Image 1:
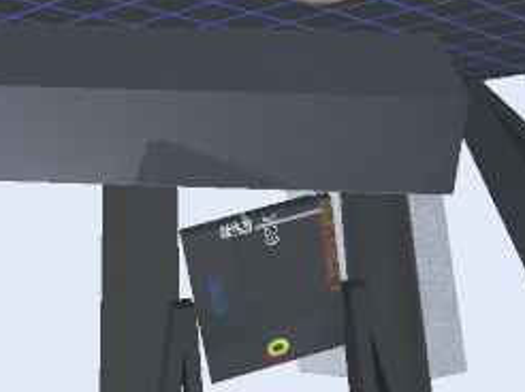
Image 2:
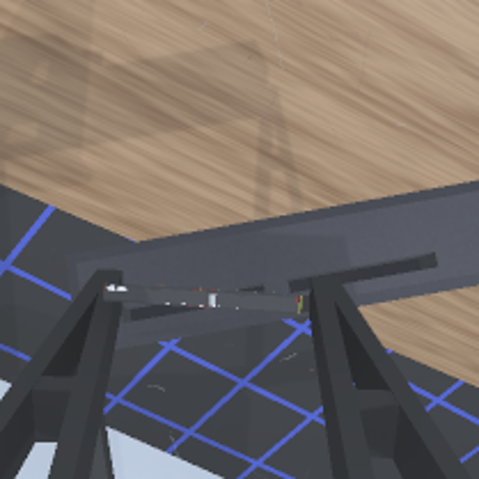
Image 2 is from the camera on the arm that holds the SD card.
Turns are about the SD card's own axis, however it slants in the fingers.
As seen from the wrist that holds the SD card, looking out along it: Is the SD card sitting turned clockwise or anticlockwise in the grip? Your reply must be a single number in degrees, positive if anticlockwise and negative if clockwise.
-2
